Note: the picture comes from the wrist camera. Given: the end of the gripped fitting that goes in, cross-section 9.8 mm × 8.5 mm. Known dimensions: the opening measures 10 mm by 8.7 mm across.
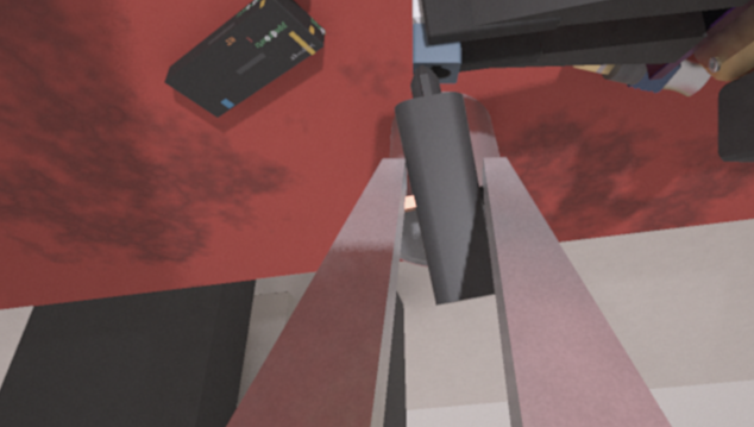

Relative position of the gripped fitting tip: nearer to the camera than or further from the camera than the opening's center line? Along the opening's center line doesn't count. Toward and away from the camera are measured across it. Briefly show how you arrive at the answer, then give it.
Leading end at (422, 69), opening at (435, 73)
Gap along the axis ≈ 0.6 mm
Pushed straight in, it lands at (422, 67)
Its miss has a component of 5.9 px nearer to the camera
Scale that way ≈ 1.34 px/mm
Offset = 5.9 / 1.34 = 4.4 mm
So: Nearer

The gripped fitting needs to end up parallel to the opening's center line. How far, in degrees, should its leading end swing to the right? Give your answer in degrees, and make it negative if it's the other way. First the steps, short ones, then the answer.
Leading end at (422, 69)
50 mm back along its center line: (455, 239)
If it were straight, that would be at (422, 243)
The difference has a component of 32.6 px to the right
At about 3.69 px/mm, that's 32.6 / 3.69 = 8.8 mm
Its rear end leans asin(8.8 / 50) = 10° that way, so its leading end points to the left
So: 10

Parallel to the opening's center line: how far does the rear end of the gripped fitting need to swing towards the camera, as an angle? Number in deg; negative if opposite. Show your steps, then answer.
If it were straight, the gripped fitting would be seen about 68° from end-on
It's seen about 63° from end-on
Its rear end leans 68 - 63 = 5° nearer to the camera, so its leading end points further from the camera
So: -5

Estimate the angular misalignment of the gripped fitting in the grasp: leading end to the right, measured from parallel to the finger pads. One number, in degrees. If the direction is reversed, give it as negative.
-10
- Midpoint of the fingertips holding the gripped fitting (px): (444, 169)
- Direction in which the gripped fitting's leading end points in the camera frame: [-0.18, -0.96, 0.21]
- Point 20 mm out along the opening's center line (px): (436, 139)
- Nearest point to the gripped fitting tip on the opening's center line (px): (435, 75)
